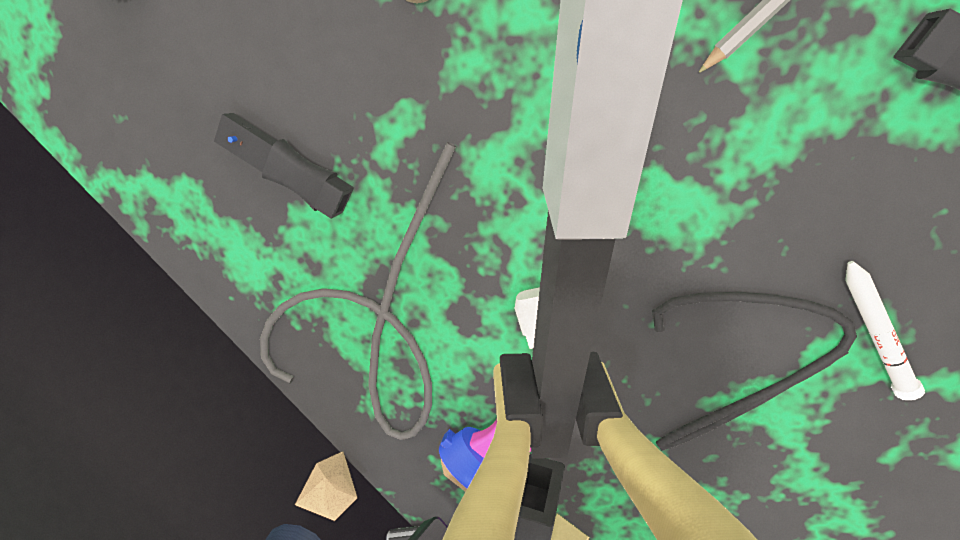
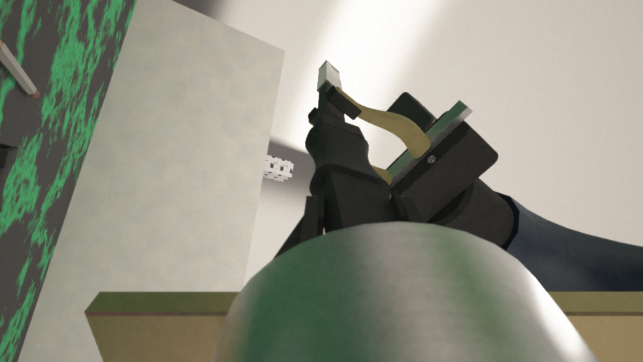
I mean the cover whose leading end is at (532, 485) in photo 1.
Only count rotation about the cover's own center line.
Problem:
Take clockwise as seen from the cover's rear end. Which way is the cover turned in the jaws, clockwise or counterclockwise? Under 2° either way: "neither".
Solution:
Clockwise

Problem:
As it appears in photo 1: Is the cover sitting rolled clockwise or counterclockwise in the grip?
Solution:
Counterclockwise

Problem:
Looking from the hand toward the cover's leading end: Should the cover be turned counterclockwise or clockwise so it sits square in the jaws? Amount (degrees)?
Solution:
Counterclockwise, 21°

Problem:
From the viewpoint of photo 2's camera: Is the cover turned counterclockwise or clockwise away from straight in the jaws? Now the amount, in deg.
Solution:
Clockwise, 21°
